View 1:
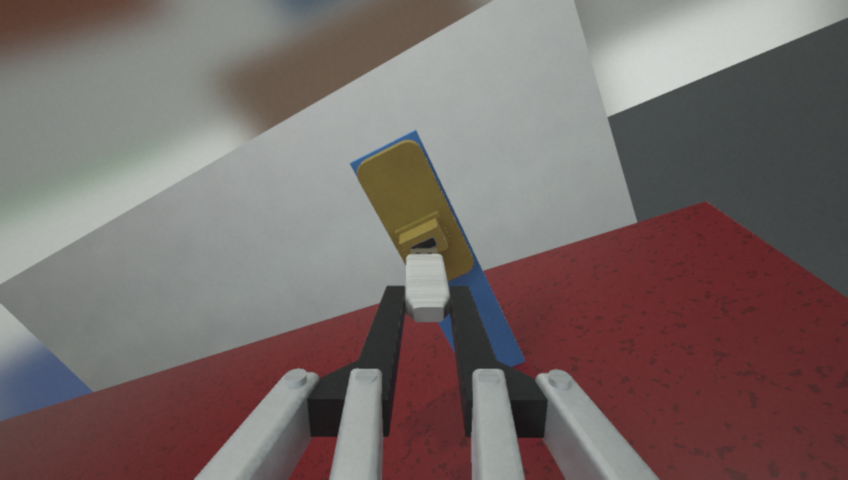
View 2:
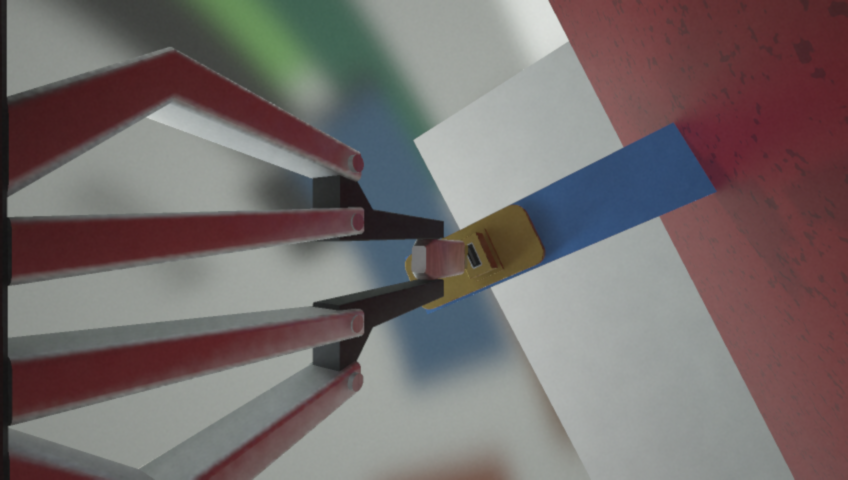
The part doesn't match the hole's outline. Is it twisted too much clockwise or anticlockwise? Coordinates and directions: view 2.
clockwise

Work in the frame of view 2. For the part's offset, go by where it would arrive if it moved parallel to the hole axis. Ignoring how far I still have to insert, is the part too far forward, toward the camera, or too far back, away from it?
It's too far back.
